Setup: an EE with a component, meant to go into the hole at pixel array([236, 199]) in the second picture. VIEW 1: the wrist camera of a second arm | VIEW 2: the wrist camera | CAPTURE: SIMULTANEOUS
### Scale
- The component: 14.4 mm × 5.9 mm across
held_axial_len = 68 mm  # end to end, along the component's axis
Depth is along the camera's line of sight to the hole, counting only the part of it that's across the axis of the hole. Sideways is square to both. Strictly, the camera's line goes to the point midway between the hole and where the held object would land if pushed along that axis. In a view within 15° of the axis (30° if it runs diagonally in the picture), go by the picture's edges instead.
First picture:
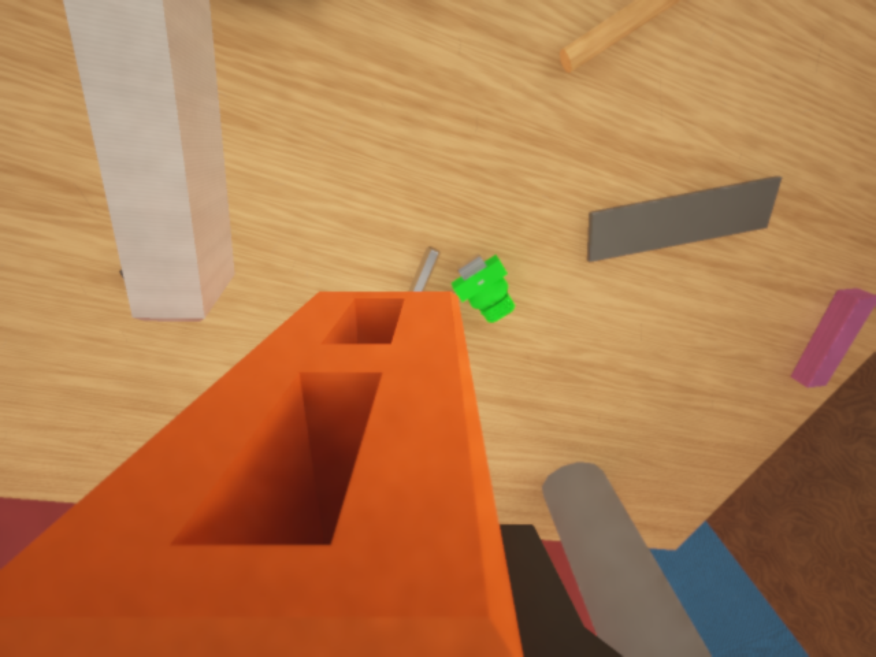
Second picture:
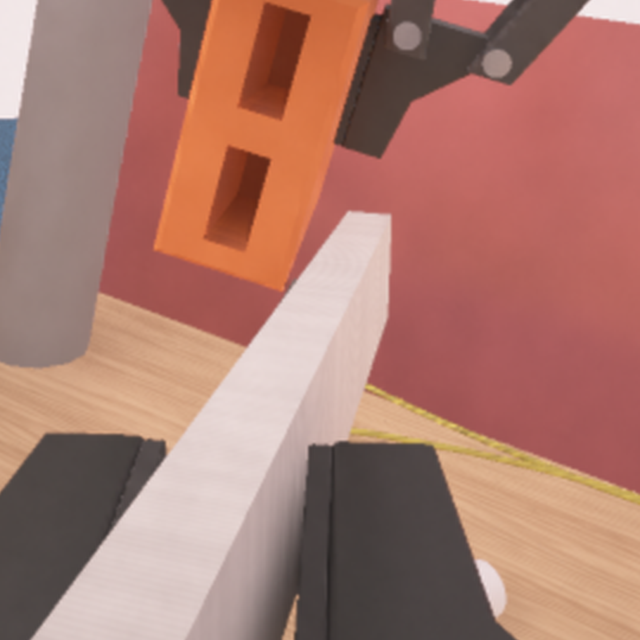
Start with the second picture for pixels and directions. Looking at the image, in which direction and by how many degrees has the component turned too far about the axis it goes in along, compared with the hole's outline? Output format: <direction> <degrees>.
counterclockwise 16
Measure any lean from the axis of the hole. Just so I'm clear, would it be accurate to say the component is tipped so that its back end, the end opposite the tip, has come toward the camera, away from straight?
Yes
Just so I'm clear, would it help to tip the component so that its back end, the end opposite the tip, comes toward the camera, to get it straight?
No
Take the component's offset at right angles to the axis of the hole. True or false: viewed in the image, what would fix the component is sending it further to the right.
False
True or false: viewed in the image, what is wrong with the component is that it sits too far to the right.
True
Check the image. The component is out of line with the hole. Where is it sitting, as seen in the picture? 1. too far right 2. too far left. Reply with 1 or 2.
1
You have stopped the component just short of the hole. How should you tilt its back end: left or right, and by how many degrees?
Right, 8°
